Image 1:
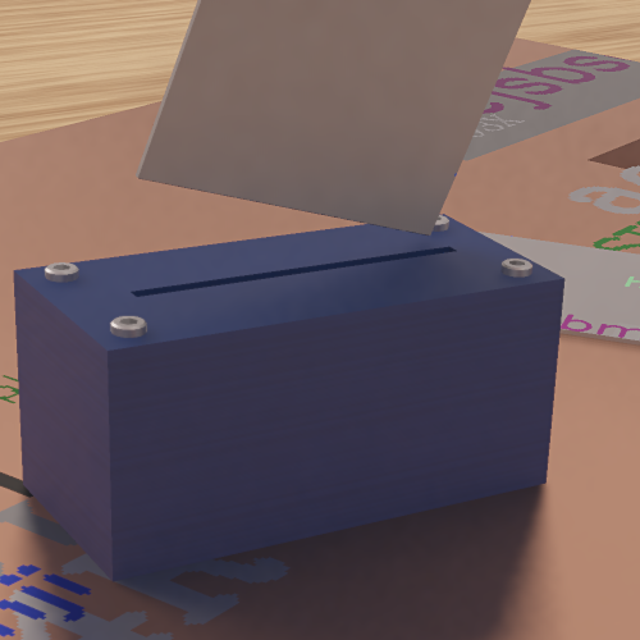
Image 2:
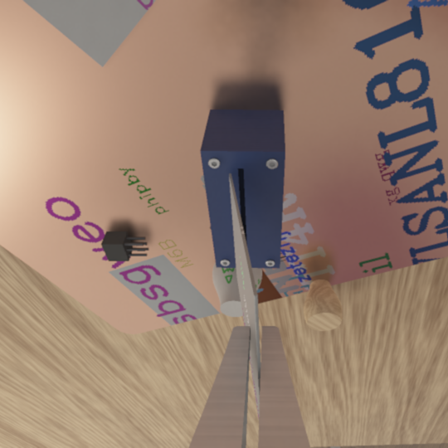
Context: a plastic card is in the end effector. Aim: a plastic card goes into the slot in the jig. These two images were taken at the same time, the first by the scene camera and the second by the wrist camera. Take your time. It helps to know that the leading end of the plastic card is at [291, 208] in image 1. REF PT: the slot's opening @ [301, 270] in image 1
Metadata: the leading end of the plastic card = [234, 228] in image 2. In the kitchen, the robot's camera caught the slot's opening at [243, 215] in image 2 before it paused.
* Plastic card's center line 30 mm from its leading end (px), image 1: [363, 25]

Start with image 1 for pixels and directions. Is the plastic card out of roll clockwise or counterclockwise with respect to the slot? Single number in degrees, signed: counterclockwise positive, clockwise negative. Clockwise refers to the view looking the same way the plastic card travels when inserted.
+1

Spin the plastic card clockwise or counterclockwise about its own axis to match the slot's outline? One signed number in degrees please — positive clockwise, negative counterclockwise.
+1

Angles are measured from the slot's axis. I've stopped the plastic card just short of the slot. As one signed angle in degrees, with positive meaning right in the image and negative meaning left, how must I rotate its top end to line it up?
-19°

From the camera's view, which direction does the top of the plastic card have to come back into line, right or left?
Left
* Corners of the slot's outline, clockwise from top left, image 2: [237, 168], [243, 168], [247, 253], [242, 253]
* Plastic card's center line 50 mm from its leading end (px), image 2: [245, 293]

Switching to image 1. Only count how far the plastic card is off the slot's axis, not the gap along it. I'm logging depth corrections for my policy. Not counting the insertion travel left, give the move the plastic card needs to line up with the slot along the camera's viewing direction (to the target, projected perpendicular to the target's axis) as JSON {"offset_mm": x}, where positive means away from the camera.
{"offset_mm": -3.3}

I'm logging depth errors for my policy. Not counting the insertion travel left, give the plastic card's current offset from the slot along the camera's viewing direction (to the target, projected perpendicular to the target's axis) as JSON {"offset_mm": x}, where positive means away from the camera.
{"offset_mm": 3.3}
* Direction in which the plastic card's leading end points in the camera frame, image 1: [-0.39, 0.84, 0.38]
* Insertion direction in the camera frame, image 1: [-0.06, 0.90, 0.43]

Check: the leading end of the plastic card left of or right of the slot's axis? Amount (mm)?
Left, 1.8 mm

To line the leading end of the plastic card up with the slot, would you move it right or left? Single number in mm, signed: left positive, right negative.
-1.8
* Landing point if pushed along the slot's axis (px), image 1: [290, 263]
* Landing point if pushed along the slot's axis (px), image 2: [235, 215]
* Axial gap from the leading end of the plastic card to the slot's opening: 8.8 mm
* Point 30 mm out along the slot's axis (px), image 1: [306, 76]

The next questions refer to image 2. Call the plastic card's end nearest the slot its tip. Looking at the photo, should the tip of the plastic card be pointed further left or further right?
It should be pointed further right.

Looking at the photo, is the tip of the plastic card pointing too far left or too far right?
It's pointing too far left.
